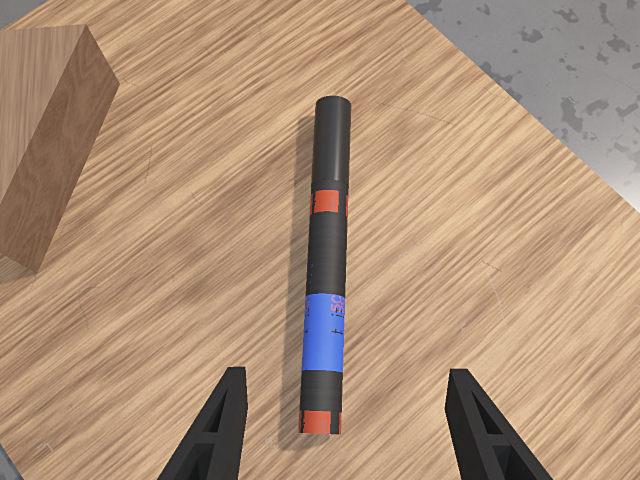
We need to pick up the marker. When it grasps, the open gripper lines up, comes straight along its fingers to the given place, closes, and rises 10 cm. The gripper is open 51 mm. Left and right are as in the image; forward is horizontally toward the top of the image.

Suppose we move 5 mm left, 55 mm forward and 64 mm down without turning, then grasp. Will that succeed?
No
